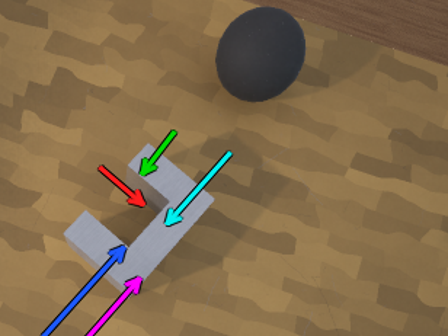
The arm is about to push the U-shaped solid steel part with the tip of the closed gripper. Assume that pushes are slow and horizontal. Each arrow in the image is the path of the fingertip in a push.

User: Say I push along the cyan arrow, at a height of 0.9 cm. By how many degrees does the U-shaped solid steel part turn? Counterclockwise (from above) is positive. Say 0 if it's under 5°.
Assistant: -27
